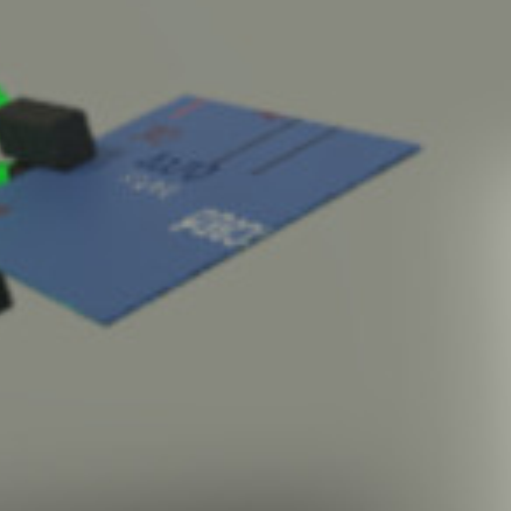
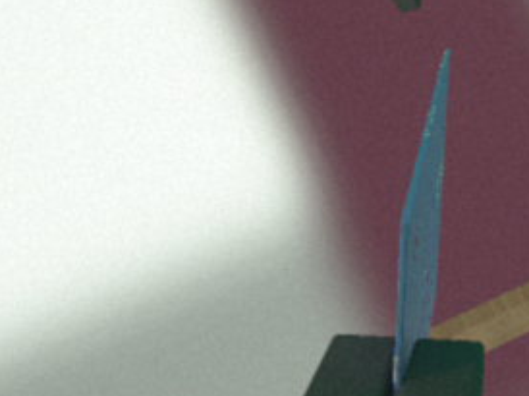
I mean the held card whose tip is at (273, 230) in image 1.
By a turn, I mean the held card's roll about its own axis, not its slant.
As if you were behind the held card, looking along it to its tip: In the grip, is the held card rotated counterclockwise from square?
no

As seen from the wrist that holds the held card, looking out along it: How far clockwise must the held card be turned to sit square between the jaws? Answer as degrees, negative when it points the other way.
-2

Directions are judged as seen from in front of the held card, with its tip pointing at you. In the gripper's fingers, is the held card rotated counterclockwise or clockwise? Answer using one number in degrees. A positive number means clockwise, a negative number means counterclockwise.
-2
